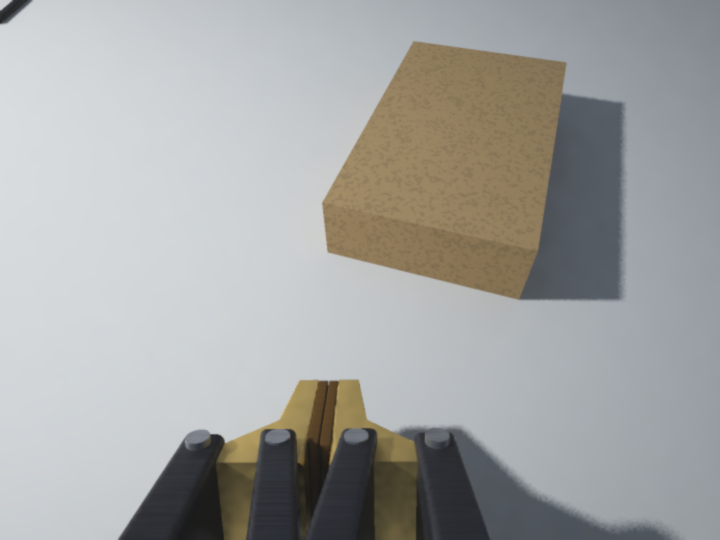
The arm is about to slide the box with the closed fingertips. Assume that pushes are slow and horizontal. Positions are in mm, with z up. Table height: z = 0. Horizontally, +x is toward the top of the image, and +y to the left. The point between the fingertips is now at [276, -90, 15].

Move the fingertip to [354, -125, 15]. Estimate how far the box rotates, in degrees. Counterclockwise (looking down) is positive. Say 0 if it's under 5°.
0
